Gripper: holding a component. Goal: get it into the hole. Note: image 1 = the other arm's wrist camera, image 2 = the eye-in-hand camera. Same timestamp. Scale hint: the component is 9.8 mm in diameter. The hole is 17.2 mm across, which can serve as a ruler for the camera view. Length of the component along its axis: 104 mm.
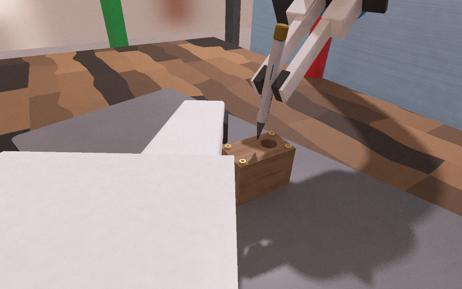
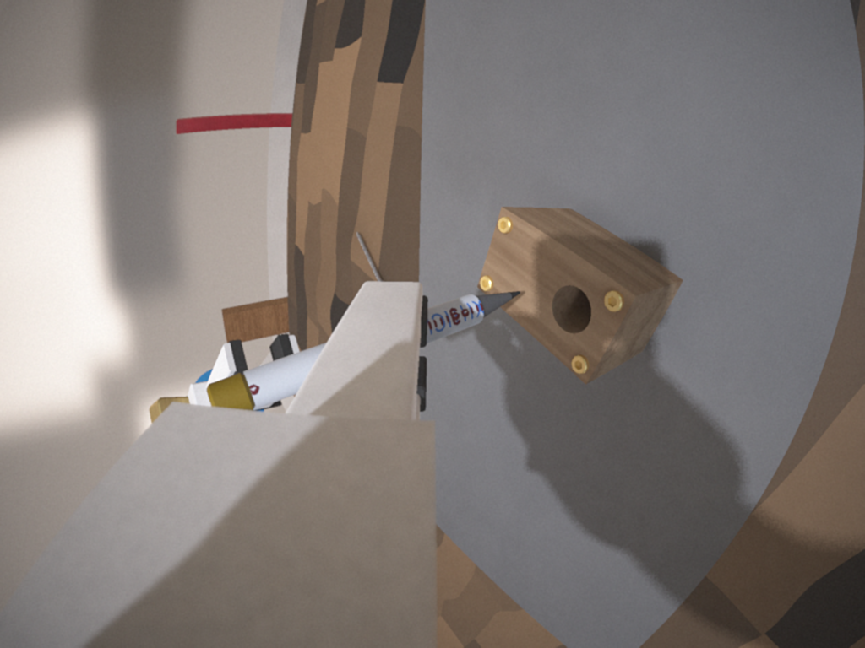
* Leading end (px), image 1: (257, 139)
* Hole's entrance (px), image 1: (268, 143)
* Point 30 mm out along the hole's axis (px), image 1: (272, 117)
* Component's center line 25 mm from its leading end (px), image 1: (262, 117)
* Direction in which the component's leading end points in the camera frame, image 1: [-0.11, 0.79, 0.60]
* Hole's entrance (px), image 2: (571, 309)
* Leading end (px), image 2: (519, 292)
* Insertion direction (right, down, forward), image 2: [0.82, -0.19, 0.54]
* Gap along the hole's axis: 10.8 mm
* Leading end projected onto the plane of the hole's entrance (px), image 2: (538, 288)
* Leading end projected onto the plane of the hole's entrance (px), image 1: (256, 148)

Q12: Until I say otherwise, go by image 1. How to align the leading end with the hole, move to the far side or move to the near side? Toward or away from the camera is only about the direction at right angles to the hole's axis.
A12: Far side

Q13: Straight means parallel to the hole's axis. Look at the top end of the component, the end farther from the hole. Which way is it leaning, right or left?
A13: Right

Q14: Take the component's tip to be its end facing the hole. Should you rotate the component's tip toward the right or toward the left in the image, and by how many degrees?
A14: Toward the right, 5.5°

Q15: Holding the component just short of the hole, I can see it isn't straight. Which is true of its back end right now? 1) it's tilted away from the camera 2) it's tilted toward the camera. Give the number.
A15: 2

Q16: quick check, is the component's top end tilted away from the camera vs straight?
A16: no

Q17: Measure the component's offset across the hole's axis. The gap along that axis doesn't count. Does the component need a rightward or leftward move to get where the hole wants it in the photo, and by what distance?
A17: Rightward, 11.5 mm

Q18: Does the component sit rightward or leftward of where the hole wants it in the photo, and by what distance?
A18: Leftward, 11.5 mm
